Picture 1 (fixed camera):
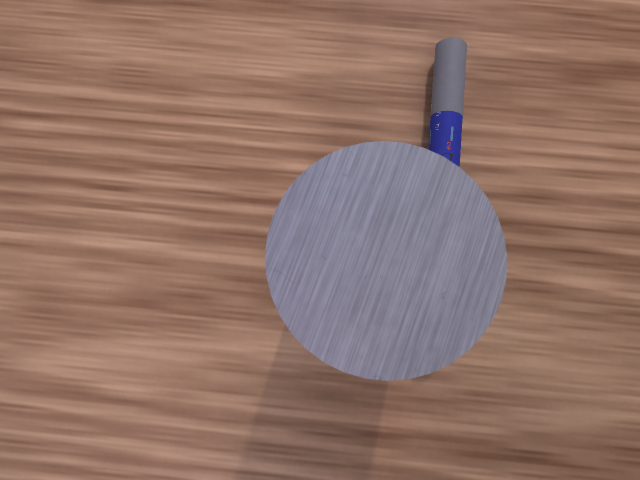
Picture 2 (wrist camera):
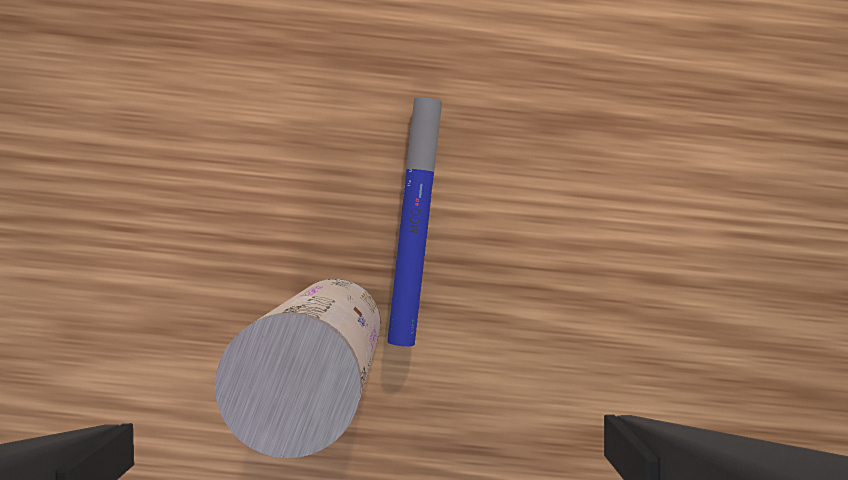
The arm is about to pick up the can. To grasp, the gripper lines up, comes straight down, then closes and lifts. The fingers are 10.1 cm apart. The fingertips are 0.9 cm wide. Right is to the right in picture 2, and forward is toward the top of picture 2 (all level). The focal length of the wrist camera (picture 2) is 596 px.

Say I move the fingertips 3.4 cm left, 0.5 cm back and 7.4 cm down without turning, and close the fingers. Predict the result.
The fingers miss it, and close on air.

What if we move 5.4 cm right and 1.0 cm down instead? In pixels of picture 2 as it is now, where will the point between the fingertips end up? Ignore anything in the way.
(606, 422)

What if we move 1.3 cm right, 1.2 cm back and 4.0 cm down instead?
(425, 428)

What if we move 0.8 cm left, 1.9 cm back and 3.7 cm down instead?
(350, 456)

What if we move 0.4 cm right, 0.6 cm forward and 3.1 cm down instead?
(394, 375)

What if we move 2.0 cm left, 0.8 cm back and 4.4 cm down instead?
(312, 410)

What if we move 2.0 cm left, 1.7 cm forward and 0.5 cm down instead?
(280, 356)

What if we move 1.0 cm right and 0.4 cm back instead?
(418, 459)
